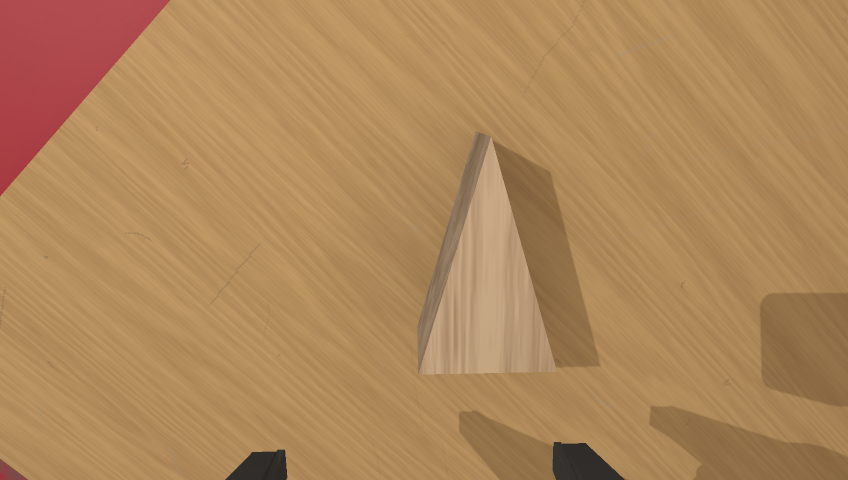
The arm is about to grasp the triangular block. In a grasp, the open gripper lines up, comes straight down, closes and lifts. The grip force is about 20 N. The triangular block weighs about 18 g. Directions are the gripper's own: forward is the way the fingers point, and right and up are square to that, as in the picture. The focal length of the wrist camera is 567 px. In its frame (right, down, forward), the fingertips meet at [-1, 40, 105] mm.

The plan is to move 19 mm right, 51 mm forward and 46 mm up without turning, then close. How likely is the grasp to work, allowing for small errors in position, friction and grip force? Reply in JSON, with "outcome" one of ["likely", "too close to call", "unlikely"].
{"outcome": "likely"}
